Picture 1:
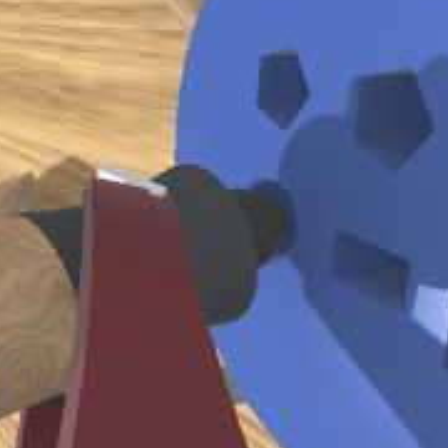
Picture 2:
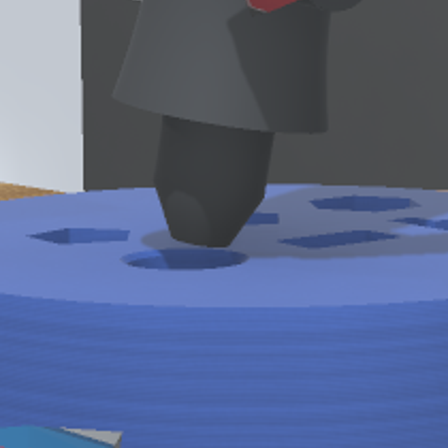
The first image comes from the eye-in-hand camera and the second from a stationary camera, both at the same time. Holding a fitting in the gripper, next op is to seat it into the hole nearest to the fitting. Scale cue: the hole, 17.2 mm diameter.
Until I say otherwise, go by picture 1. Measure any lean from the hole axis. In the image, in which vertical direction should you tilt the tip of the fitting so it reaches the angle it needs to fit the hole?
Down
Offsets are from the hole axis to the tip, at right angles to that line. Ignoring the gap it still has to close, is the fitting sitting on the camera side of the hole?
Yes
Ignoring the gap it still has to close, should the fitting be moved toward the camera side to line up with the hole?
No
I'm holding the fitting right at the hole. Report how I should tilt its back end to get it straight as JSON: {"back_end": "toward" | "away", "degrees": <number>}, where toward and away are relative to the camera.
{"back_end": "away", "degrees": 3.5}
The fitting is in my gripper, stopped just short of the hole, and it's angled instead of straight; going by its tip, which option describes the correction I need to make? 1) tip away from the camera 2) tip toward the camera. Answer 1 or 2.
2
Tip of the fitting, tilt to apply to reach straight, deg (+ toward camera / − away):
3.5°
